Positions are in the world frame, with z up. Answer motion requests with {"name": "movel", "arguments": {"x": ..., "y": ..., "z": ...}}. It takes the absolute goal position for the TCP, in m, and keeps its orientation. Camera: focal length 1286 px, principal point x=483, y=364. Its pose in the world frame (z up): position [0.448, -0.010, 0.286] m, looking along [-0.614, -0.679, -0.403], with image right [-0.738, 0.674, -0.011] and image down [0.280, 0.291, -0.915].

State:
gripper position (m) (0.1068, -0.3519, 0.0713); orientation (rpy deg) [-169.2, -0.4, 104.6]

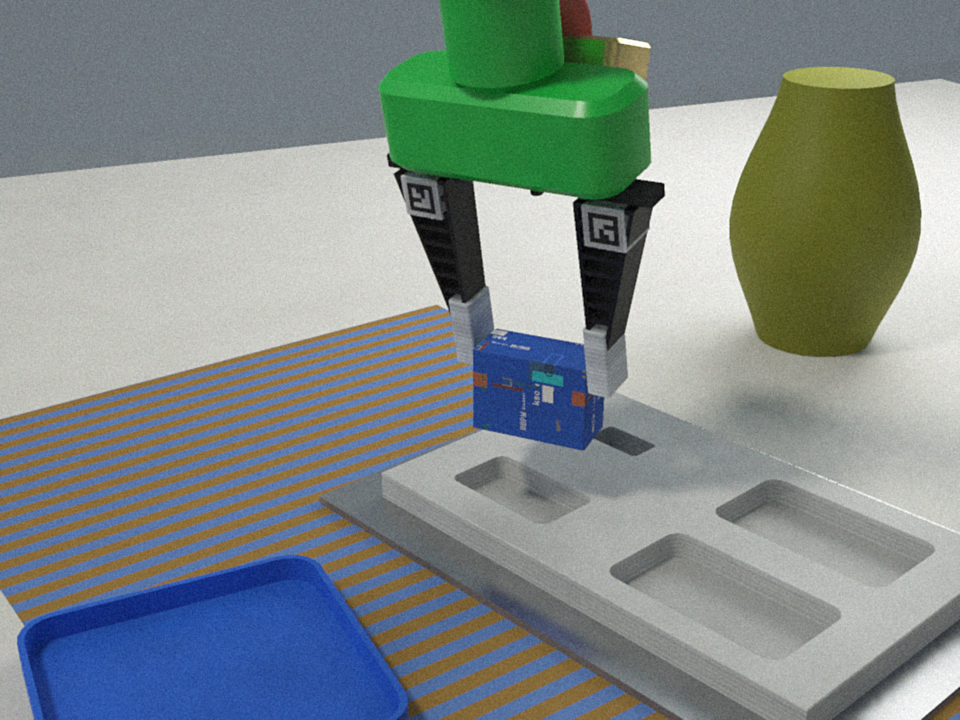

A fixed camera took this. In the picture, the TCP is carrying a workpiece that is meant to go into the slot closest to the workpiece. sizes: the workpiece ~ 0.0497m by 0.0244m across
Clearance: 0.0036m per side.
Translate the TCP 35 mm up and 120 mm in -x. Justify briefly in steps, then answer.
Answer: Now at (0.1068, -0.3519, 0.0713)
Move by (-0.1200, 0.0000, 0.0350)
x: 0.1068 - 0.1200 = -0.0132
y: -0.3519 + 0.0000 = -0.3519
z: 0.0713 + 0.0350 = 0.1063
Final answer: {"name": "movel", "arguments": {"x": -0.0132, "y": -0.3519, "z": 0.1063}}

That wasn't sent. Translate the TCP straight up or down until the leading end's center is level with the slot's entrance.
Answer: {"name": "movel", "arguments": {"x": 0.1068, "y": -0.3519, "z": 0.0422}}
